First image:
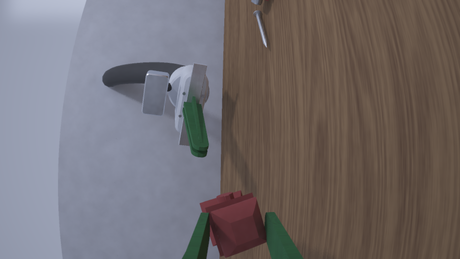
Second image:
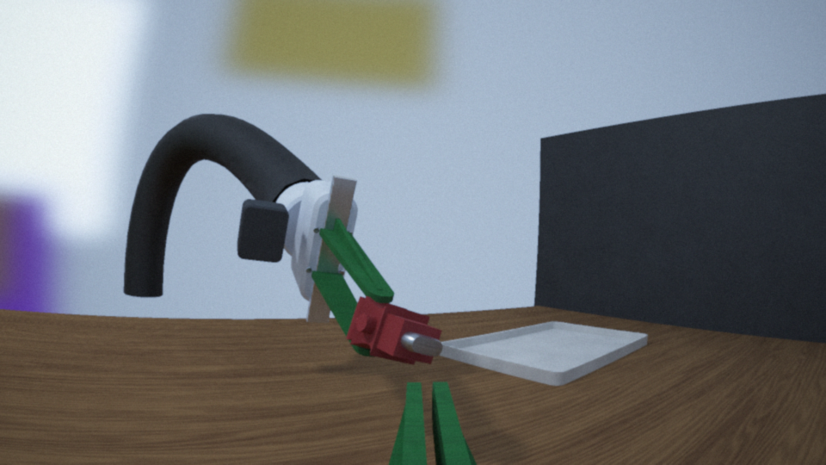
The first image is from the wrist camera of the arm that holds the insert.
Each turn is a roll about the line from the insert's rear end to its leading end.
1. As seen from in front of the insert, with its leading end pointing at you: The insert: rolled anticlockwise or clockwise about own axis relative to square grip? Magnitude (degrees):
clockwise, 16 degrees
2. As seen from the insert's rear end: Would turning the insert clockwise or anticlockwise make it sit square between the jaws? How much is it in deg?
clockwise, 16 degrees
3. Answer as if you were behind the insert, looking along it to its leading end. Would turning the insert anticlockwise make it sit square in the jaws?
no
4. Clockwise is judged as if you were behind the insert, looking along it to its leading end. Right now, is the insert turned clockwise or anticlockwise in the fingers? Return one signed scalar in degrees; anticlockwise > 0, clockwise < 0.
+16
